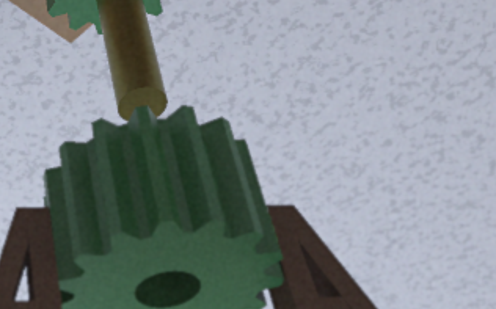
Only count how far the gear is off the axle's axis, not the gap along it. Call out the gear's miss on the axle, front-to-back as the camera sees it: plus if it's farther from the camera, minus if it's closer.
-7 mm

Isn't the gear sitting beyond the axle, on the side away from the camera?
No

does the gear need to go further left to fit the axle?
no

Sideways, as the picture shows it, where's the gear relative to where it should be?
Too far left
